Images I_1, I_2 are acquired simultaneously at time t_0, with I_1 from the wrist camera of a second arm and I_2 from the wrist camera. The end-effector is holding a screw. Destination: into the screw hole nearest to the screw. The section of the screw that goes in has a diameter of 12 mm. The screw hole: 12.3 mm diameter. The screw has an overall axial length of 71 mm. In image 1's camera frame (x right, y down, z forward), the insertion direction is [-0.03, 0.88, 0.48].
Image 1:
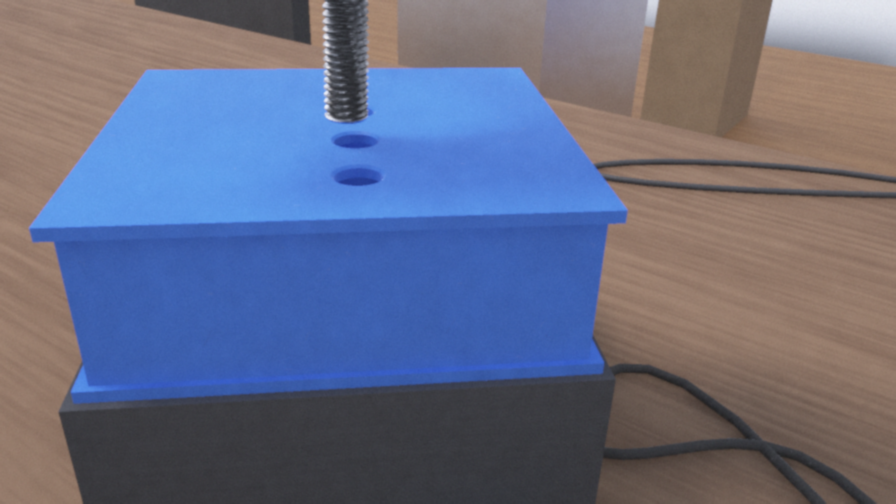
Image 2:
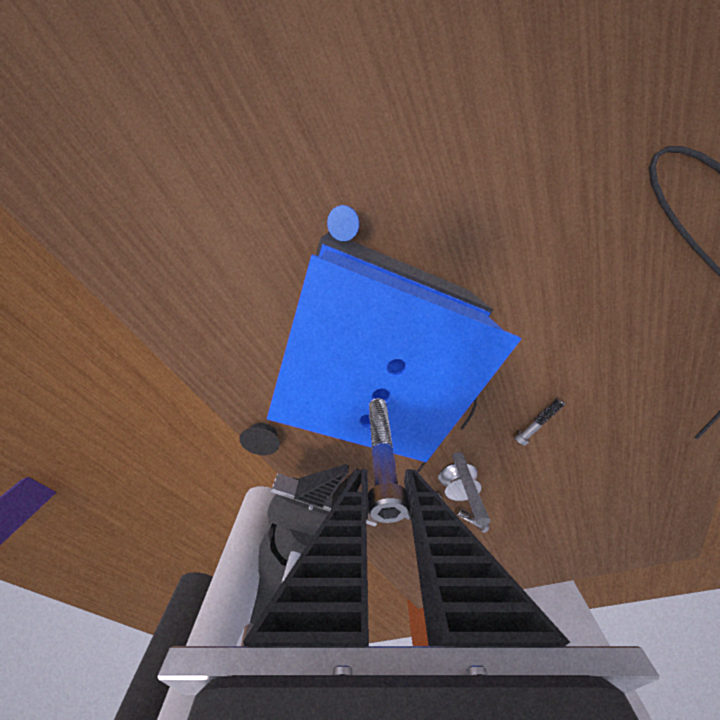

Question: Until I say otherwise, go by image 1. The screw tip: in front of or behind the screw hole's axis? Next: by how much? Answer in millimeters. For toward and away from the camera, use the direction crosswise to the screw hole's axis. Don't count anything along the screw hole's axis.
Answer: in front, 2.3 mm

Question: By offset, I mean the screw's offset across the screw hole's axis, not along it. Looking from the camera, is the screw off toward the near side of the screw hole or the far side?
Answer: Near side

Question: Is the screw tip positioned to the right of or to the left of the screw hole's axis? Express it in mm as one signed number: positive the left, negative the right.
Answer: 2.3

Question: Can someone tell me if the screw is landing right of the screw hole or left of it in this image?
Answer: It's landing left of it.

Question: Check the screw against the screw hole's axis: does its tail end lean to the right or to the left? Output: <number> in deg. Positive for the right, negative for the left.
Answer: 1

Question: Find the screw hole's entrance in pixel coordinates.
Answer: (355, 139)

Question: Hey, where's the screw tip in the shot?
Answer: (346, 117)

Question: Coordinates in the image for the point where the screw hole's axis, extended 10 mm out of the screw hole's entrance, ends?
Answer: (354, 104)

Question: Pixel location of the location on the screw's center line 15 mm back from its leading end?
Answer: (346, 62)

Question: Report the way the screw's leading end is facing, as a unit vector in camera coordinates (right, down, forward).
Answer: [-0.06, 0.87, 0.49]

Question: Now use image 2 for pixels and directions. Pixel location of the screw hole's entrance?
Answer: (381, 396)

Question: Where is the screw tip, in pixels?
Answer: (377, 404)

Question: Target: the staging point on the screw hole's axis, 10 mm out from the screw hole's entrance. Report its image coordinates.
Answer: (382, 405)

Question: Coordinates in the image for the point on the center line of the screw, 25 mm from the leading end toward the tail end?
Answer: (380, 432)

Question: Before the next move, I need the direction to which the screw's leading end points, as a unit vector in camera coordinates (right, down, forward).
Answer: [-0.02, -0.53, 0.85]

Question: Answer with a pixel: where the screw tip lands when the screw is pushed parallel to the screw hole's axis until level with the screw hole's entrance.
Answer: (377, 397)

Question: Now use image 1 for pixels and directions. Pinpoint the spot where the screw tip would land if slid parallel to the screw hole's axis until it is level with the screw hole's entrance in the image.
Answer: (347, 142)

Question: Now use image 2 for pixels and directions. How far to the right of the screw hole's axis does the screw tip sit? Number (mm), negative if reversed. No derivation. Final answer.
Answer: -3.1

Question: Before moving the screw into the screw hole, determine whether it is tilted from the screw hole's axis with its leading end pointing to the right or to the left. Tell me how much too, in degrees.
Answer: left, 1 deg
